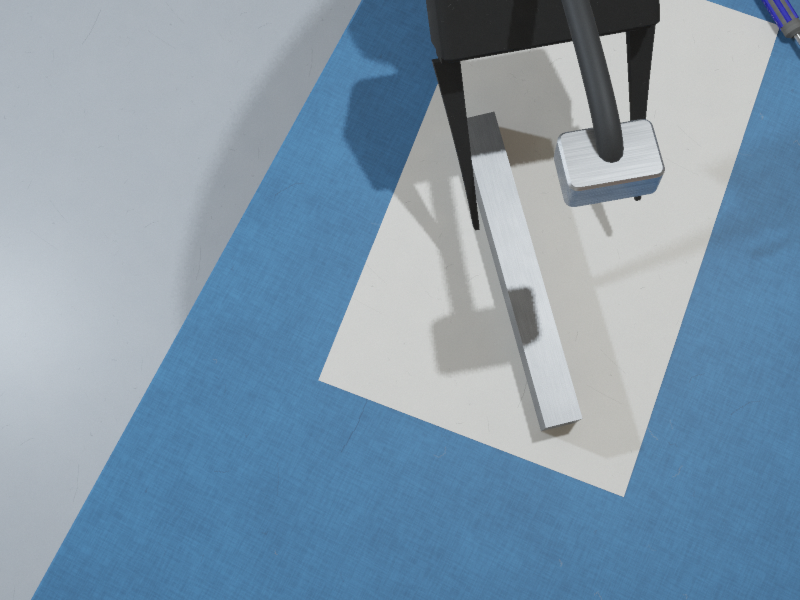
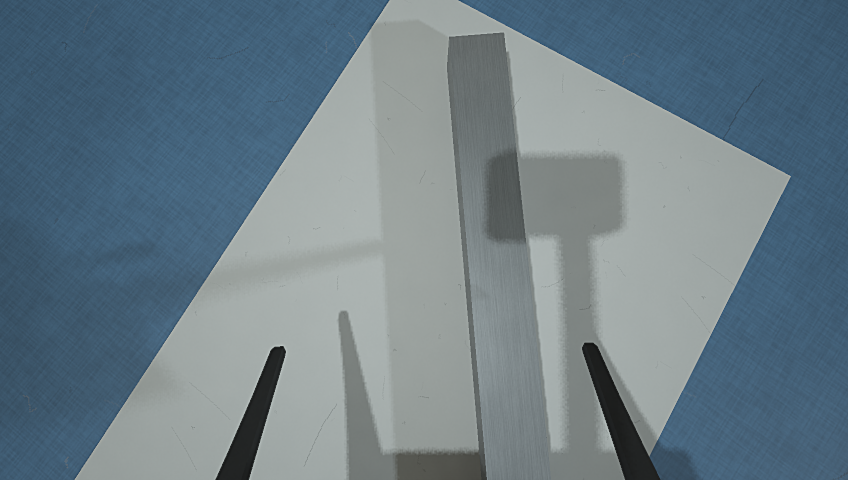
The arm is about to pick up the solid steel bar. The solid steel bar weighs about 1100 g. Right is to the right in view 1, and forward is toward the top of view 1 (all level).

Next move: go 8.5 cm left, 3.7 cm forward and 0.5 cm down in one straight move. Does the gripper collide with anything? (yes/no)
no
